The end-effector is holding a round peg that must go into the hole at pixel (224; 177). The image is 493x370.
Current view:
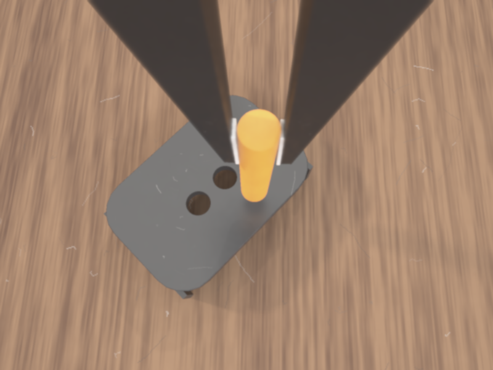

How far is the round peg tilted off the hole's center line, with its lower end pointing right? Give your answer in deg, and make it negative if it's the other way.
-1

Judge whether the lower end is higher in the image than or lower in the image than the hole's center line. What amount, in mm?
Lower, 11.5 mm

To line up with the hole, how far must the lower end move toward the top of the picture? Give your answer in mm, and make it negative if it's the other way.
11.5

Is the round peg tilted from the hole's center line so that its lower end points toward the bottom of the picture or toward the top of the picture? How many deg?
Up, 2°

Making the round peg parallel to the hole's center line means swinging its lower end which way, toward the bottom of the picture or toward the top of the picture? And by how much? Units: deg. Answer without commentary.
Down, 2°

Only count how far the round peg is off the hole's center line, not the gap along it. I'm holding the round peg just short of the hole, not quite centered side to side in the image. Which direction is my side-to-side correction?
Leftward.

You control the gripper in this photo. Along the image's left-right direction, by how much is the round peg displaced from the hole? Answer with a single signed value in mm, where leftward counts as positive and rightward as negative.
-16.9 mm
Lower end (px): (254,188)
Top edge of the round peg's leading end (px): (254,176)
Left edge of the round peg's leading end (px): (241,188)
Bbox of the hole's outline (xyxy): [212, 165, 237, 189]
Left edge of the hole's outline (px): (212,177)
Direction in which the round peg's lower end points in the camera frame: [-0.01, 0.23, 0.97]
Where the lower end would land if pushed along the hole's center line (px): (254,196)
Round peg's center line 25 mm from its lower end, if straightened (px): (254,175)
